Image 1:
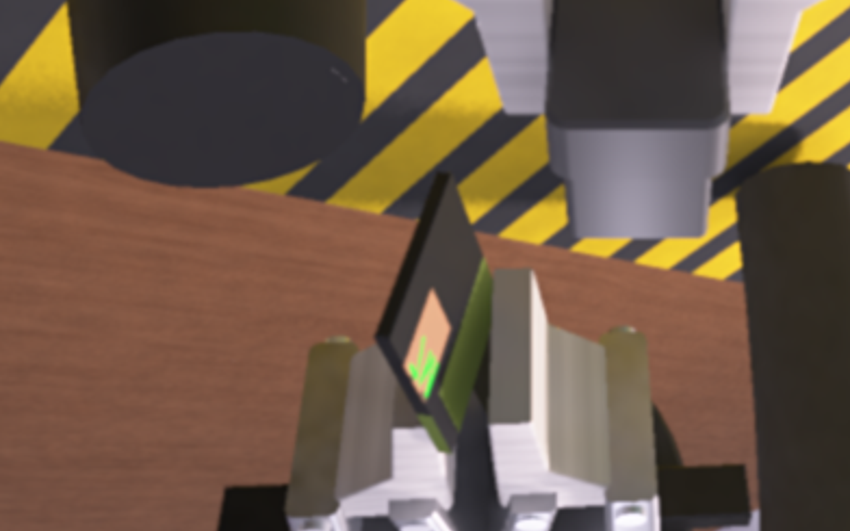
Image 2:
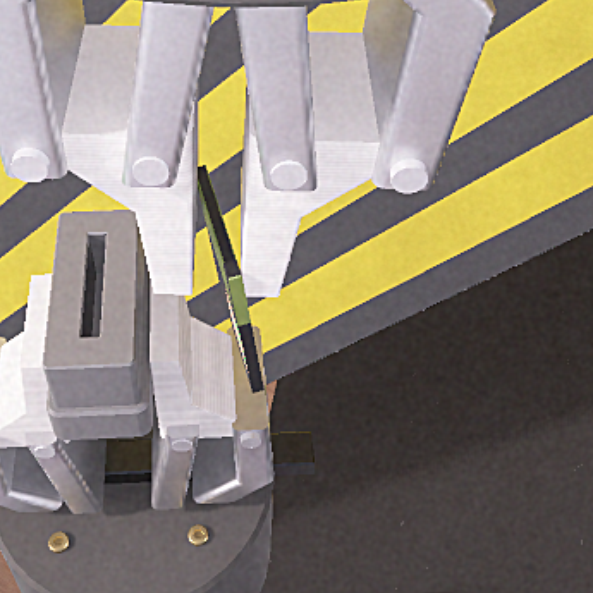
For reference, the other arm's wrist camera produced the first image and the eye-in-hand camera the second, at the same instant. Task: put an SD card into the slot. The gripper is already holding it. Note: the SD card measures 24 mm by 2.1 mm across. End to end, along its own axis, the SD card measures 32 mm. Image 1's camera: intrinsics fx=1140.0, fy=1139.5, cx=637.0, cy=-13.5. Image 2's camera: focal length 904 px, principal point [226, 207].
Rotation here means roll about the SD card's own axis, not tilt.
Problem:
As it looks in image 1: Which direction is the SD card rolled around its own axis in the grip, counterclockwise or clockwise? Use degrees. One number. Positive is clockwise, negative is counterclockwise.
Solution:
15
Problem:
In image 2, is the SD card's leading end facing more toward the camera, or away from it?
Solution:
away
